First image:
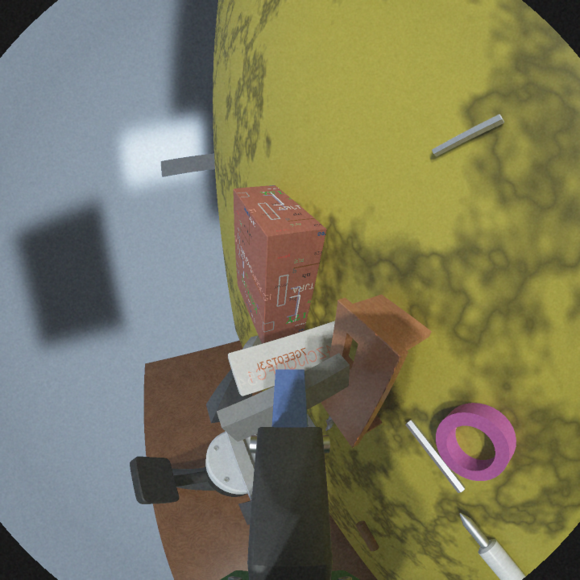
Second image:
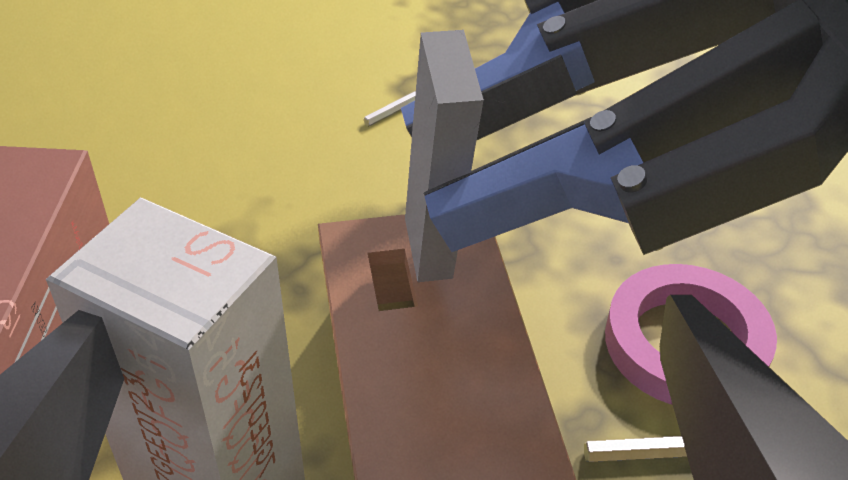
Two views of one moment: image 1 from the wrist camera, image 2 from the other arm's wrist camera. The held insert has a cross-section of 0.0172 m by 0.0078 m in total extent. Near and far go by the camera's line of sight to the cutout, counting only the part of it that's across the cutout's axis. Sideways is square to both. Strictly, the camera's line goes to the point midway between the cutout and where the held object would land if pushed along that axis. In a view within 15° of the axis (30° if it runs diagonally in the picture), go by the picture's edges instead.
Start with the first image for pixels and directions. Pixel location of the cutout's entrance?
(349, 352)

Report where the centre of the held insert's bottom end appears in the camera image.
(344, 370)

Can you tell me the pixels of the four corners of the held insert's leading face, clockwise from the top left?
(338, 352), (349, 364), (348, 386), (339, 374)

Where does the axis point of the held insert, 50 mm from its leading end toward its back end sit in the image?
(238, 423)

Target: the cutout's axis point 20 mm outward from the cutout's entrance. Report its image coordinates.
(312, 366)

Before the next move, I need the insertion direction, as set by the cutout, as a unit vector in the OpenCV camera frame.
[0.91, -0.22, 0.36]

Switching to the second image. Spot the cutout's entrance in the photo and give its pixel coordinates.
(392, 278)

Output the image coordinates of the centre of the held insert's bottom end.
(428, 247)

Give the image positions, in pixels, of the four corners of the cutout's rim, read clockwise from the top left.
(367, 252), (404, 248), (418, 306), (378, 311)

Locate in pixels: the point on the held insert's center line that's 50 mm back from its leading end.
(448, 86)

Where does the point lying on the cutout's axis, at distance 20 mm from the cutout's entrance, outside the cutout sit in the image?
(391, 214)

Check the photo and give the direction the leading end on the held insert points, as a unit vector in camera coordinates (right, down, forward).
[-0.07, 0.57, 0.82]

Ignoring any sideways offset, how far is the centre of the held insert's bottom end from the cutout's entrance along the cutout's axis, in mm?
9 mm

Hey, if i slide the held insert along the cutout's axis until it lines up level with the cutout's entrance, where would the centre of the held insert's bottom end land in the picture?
(427, 274)

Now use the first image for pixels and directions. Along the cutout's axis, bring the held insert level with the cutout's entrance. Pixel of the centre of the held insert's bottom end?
(359, 363)

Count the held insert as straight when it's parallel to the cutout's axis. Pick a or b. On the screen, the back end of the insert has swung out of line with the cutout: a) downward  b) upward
a

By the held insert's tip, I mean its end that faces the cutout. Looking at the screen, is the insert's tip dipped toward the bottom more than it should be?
No

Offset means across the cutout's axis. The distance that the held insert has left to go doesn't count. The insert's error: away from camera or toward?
Toward the camera.

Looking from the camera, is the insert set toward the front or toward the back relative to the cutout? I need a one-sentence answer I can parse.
It is set toward the front.

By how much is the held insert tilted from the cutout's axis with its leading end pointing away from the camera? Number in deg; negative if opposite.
-8

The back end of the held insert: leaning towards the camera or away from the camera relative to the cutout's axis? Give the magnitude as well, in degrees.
away, 8°

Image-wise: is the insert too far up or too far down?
Too far down

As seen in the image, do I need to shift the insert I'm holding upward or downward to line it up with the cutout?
upward

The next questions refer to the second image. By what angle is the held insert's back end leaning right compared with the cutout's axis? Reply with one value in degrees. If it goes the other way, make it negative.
3

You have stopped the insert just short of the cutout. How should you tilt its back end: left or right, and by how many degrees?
Left, 3°
